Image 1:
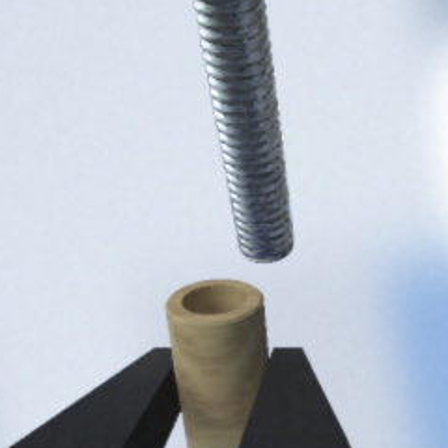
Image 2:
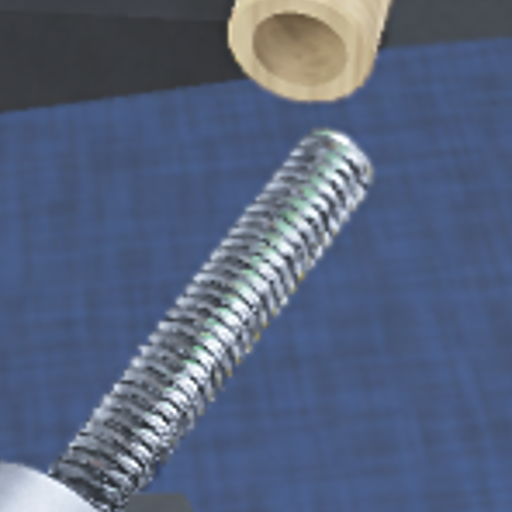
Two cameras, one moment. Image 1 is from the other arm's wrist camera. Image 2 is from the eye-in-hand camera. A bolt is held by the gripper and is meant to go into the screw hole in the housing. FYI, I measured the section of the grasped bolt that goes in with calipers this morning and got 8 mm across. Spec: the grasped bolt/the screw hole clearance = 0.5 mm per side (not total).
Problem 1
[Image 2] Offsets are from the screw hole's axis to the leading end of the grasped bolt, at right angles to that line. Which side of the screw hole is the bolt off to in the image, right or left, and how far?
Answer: Right, 6.2 mm
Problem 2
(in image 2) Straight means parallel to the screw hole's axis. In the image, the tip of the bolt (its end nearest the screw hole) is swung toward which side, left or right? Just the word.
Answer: right
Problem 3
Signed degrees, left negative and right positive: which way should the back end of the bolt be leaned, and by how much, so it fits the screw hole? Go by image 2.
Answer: +18°
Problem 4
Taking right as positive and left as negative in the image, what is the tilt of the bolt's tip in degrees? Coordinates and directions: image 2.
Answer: 18°
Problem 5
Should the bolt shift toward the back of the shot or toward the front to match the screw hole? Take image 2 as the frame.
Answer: Toward the front
